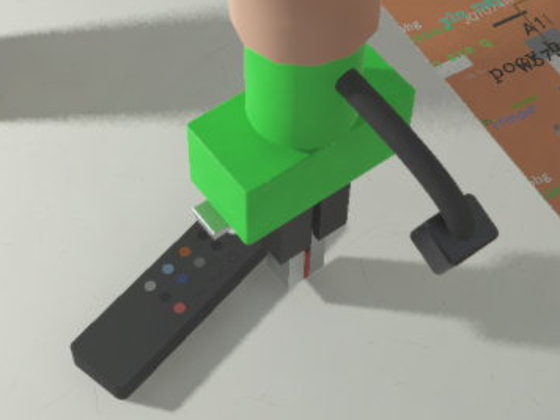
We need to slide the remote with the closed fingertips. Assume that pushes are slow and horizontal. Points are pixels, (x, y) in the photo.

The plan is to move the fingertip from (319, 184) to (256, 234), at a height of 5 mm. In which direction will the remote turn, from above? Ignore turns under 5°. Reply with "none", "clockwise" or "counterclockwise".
none
